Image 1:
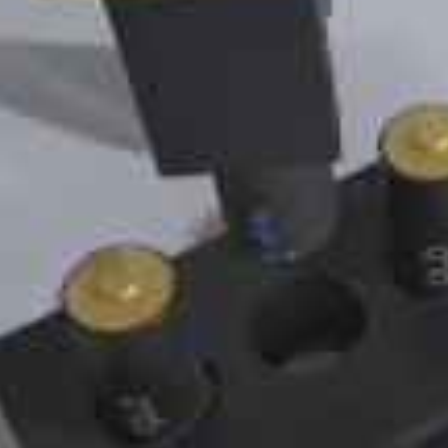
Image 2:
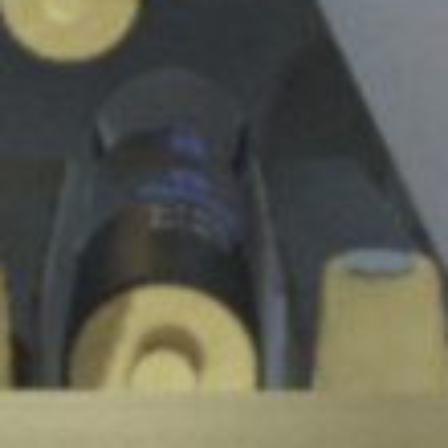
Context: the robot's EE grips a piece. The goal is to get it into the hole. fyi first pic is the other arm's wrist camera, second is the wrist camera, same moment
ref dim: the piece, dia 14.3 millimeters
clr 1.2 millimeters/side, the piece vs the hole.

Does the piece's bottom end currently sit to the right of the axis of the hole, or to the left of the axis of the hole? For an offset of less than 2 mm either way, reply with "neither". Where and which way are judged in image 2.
neither
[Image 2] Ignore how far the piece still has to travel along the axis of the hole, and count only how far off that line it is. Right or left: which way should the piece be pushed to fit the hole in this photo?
It should be pushed to the right.
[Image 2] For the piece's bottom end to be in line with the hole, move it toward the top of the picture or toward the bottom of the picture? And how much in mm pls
up, 0.1 mm
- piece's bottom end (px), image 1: (282, 218)
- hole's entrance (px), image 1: (304, 322)
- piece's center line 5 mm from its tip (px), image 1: (276, 191)
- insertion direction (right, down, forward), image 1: [0.00, 0.59, 0.81]
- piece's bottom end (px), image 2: (162, 199)
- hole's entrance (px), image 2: (170, 146)
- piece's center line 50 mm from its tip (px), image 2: (162, 376)
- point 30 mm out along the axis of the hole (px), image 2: (172, 218)
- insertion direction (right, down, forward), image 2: [0.00, -0.16, 0.99]
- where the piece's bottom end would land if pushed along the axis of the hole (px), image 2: (162, 147)
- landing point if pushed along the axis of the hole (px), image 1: (305, 327)
